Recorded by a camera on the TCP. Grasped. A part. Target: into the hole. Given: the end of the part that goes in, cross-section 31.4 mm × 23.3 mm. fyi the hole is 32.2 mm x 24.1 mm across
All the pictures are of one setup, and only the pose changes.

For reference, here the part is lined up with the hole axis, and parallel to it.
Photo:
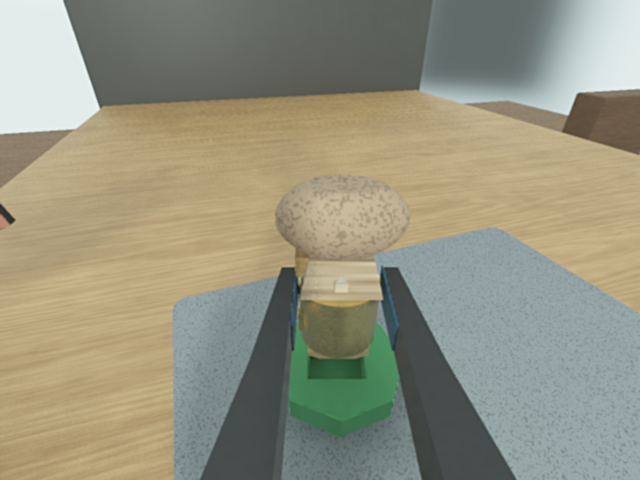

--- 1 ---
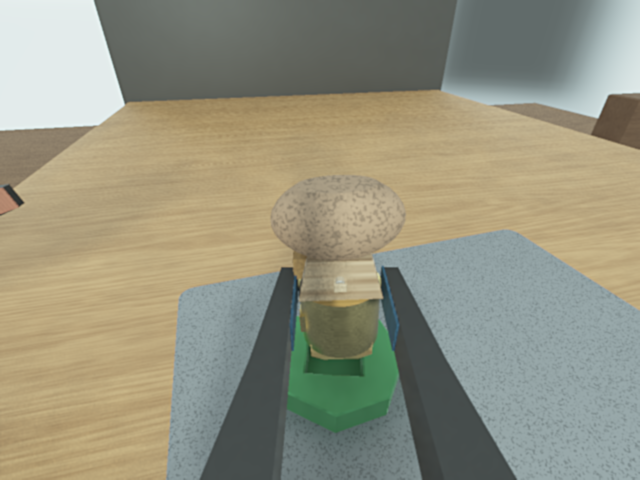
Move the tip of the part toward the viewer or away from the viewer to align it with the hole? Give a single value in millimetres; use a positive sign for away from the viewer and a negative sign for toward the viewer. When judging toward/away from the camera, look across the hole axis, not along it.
0.3
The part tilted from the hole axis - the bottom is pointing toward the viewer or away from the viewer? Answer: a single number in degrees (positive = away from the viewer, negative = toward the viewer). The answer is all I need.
0.0
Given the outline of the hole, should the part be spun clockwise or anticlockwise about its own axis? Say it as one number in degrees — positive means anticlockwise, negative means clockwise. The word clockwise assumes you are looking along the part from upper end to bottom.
-3.5
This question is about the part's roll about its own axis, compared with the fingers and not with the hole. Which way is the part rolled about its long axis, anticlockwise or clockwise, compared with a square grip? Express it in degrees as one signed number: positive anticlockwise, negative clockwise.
0.0
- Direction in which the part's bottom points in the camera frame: [0.05, 0.84, 0.54]

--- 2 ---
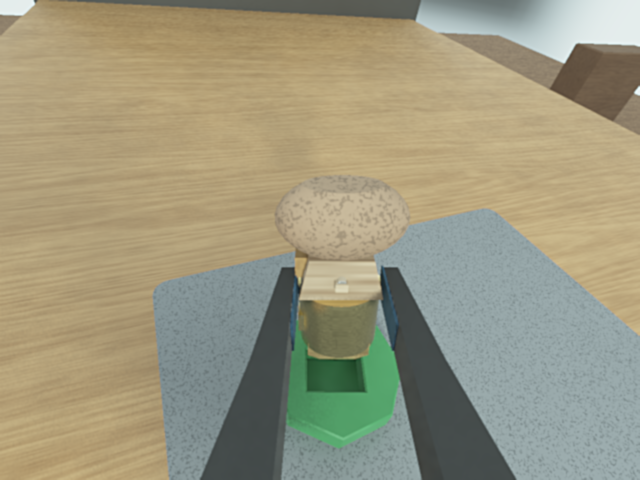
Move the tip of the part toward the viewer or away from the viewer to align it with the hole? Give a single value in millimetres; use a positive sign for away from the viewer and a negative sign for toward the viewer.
-7.7
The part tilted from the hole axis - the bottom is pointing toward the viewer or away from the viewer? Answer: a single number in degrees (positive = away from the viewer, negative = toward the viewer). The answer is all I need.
-9.5
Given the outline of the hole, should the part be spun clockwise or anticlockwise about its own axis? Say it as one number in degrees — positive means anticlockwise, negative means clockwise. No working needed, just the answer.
2.7
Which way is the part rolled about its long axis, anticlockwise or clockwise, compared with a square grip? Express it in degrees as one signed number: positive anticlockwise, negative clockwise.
0.0
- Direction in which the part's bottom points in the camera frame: [0.00, 0.84, 0.54]

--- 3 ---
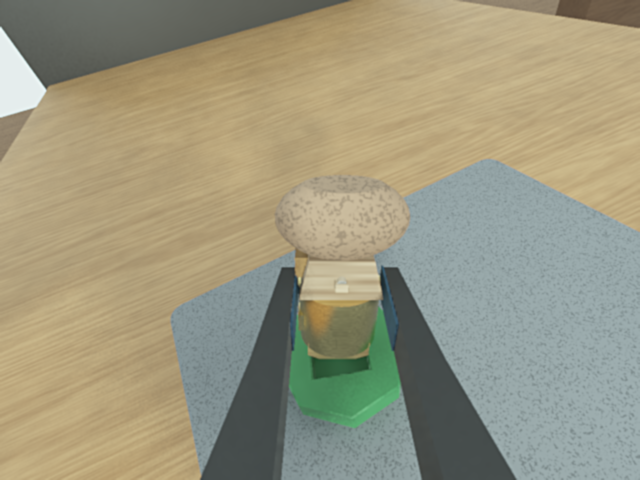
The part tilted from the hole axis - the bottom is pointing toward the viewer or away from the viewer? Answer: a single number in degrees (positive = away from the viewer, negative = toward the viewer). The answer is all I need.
-10.4
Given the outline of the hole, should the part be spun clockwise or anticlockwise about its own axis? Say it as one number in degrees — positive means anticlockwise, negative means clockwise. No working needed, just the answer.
5.6
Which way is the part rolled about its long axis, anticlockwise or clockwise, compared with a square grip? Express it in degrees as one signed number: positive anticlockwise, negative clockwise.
0.0
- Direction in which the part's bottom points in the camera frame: [0.00, 0.84, 0.54]

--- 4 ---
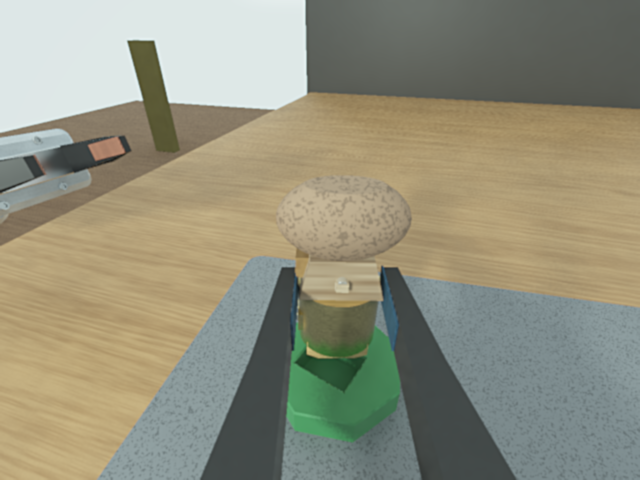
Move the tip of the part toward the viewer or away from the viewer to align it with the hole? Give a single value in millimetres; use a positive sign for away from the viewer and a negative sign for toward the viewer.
-5.7
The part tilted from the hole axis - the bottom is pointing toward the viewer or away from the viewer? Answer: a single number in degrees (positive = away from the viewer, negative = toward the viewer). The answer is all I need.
0.6
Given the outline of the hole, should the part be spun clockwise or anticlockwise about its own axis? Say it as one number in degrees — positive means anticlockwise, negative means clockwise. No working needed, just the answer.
-33.7
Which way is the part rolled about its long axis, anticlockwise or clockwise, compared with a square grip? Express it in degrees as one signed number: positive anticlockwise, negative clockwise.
0.0
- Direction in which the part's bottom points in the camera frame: [-0.02, 0.84, 0.55]

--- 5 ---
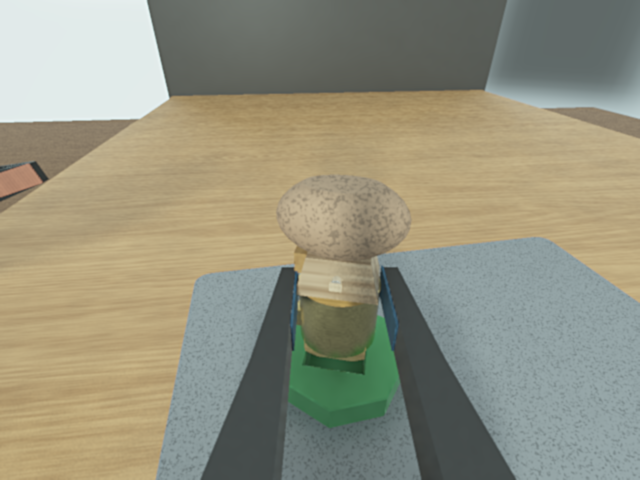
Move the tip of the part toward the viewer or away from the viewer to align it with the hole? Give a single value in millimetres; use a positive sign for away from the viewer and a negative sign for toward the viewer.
0.2
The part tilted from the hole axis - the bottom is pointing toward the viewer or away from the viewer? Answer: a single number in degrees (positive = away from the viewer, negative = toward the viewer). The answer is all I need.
-0.3
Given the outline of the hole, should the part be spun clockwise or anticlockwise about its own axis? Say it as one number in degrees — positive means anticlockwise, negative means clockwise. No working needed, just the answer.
0.0
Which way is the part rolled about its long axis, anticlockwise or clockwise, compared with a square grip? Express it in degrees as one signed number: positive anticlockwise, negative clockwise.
-10.2
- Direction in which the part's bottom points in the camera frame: [0.00, 0.84, 0.54]
